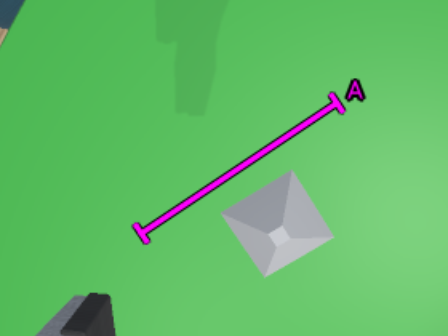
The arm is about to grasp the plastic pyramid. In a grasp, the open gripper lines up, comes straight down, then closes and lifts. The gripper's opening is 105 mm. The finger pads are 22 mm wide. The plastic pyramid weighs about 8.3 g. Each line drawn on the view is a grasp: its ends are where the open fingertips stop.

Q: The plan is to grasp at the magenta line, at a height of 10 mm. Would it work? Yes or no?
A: No
